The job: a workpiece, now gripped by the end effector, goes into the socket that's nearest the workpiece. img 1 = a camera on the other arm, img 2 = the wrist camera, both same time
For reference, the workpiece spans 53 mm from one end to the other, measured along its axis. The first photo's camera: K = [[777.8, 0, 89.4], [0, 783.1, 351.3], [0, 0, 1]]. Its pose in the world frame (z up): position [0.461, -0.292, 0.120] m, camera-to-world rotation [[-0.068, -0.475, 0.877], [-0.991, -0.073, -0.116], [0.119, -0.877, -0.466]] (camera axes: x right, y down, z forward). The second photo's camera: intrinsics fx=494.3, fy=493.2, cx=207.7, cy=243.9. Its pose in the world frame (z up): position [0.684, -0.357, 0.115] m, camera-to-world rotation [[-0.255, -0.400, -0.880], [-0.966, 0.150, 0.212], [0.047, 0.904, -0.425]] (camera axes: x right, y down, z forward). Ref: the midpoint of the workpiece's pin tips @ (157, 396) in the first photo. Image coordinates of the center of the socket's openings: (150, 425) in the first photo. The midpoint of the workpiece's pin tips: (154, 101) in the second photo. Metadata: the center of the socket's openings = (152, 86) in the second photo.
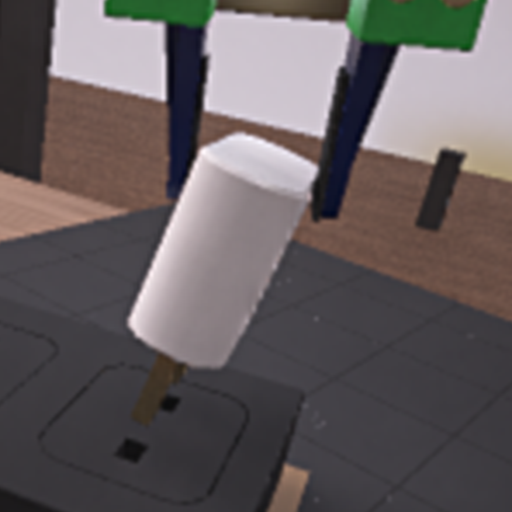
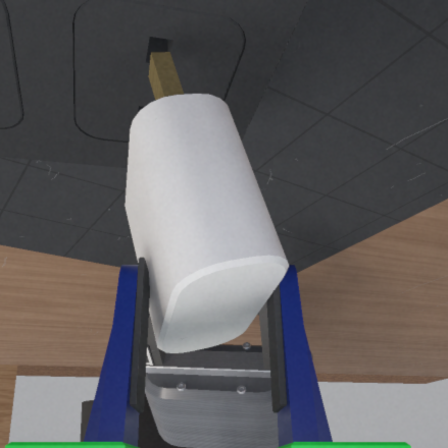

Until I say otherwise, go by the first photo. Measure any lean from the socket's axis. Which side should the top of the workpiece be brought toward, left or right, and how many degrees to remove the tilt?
Left, 12.6°
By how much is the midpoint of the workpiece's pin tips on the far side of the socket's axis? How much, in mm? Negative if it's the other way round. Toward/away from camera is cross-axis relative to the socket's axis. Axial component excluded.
1.9
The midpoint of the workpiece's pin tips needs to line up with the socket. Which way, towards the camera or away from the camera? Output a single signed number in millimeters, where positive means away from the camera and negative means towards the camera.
-1.9
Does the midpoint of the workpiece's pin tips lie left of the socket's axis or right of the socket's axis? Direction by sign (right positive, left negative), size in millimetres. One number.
0.5
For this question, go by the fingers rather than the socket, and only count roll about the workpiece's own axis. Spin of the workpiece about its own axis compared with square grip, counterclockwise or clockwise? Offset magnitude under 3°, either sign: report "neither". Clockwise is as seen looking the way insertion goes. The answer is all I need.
clockwise
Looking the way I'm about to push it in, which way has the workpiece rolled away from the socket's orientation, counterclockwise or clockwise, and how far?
Counterclockwise, 2.1°.
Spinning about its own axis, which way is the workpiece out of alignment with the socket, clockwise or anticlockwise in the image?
It's out anticlockwise.
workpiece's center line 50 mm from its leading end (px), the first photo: (259, 177)
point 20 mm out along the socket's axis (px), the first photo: (165, 342)
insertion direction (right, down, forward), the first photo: [-0.12, 0.88, 0.47]
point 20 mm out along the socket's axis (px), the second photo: (152, 156)
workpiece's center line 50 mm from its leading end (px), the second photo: (212, 298)
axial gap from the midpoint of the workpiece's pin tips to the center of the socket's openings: 6.3 mm
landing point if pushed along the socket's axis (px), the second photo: (154, 80)
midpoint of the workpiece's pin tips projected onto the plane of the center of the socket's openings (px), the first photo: (153, 420)
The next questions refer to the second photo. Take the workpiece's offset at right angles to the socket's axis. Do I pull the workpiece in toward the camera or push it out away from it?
Push it out away from the camera, 2.0 mm.
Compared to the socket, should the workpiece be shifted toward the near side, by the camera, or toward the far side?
Toward the far side, 2.0 mm.
